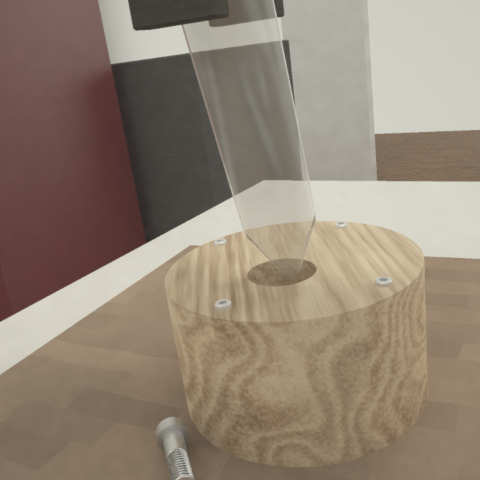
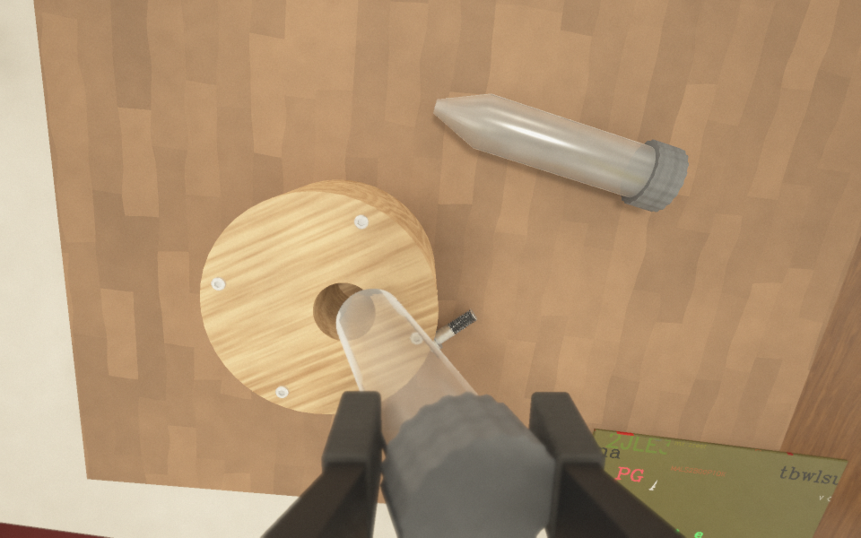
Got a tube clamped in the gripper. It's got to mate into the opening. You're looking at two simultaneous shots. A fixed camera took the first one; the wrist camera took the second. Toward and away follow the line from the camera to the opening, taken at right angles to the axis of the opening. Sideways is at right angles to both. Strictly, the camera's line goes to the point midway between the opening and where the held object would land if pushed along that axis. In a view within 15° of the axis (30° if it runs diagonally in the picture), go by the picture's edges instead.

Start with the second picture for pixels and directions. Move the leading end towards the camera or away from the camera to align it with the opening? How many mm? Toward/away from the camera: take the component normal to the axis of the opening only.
Away, 8.7 mm
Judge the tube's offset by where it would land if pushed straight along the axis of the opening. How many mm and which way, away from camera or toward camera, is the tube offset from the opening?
8.7 mm toward the camera.
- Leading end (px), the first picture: (291, 271)
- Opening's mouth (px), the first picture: (281, 271)
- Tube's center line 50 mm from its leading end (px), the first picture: (262, 155)
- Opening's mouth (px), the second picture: (344, 312)
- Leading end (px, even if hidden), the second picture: (358, 301)
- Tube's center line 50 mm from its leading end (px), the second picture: (388, 351)
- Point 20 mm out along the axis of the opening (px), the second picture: (335, 330)
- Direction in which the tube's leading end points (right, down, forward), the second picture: [-0.34, -0.26, 0.91]
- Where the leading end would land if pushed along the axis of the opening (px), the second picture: (359, 298)
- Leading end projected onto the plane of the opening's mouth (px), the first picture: (292, 279)
